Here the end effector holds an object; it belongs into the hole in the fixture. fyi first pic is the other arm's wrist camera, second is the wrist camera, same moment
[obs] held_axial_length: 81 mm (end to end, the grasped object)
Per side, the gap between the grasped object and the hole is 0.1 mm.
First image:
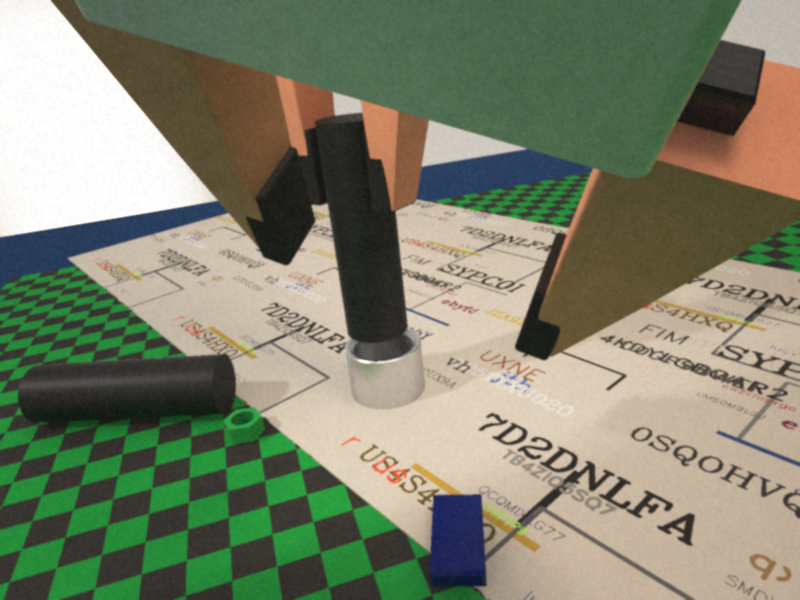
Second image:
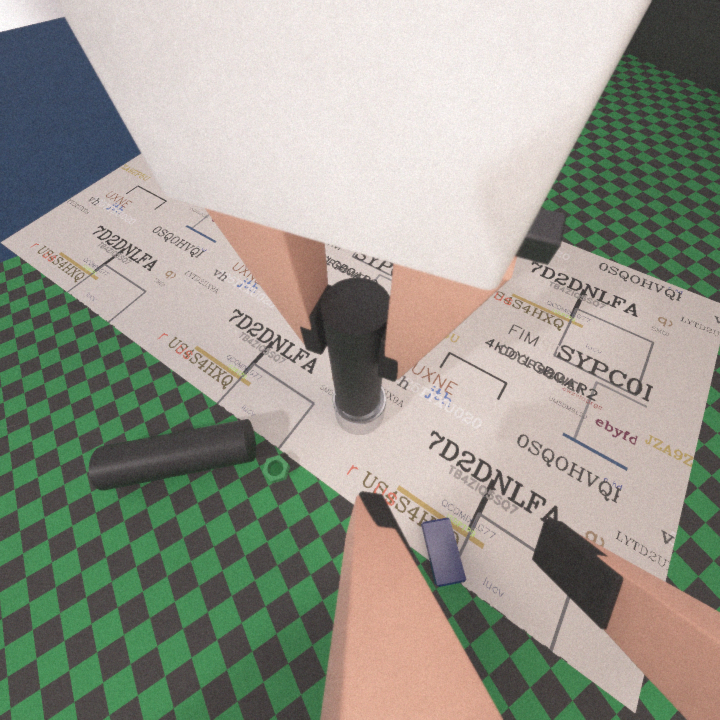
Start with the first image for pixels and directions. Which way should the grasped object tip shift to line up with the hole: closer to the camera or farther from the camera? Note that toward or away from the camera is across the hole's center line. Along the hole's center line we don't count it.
Farther

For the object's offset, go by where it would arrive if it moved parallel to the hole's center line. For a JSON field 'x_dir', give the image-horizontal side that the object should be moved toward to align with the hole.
right
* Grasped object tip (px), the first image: (377, 328)
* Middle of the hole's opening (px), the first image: (382, 342)
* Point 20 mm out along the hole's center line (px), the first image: (377, 297)
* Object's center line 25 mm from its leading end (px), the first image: (370, 269)
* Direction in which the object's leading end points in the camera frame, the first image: [0.10, 0.90, 0.41]
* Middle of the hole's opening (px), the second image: (359, 397)
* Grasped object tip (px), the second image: (357, 395)
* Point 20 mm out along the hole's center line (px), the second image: (359, 383)
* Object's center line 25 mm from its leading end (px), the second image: (357, 375)
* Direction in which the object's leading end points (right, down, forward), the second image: [0.02, 0.47, 0.88]
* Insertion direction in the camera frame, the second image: [0.03, 0.47, 0.88]
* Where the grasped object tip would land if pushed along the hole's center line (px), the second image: (358, 400)
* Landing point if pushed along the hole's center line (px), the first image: (379, 344)
